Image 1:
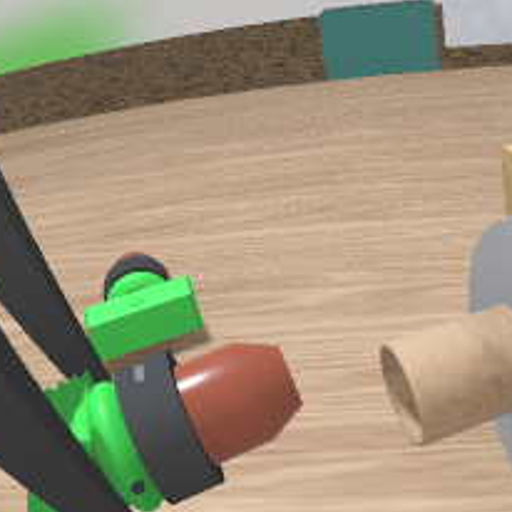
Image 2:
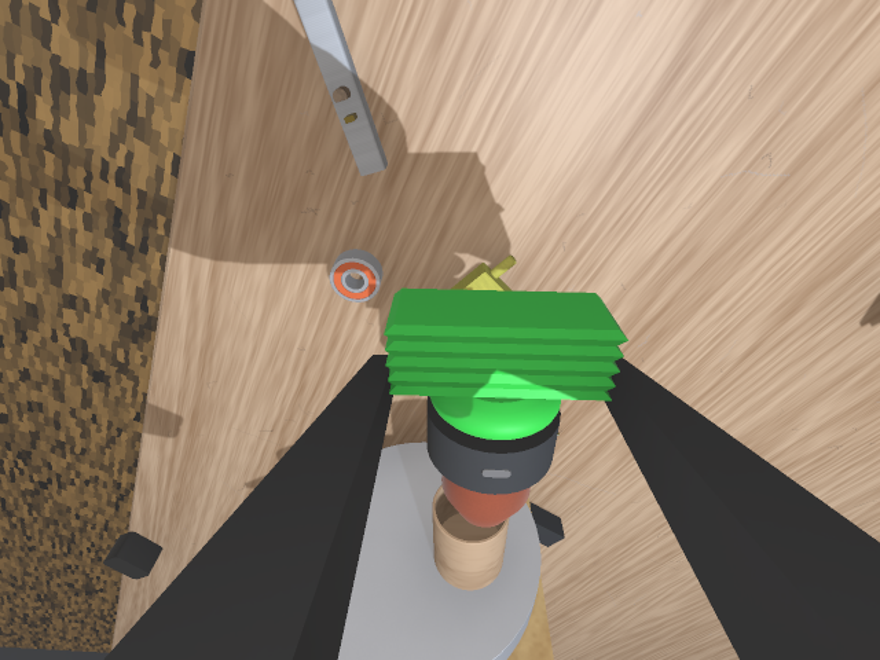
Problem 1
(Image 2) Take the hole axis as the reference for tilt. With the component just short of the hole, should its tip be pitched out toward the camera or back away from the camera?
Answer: Back away from the camera
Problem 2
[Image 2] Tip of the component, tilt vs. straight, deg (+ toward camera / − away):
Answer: 6°
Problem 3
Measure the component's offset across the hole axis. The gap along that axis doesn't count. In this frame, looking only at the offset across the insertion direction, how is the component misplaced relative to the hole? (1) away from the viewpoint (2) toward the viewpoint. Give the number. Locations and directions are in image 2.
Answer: 2
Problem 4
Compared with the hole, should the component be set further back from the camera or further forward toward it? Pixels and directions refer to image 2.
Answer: Further back
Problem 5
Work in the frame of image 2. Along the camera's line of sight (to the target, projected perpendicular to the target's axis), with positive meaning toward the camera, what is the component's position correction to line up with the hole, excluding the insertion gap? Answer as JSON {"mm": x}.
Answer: {"mm": -17}
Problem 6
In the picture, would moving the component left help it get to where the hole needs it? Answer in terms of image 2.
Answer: Yes
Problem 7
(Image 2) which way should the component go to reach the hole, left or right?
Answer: left
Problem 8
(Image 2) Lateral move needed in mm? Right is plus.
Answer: -5 mm
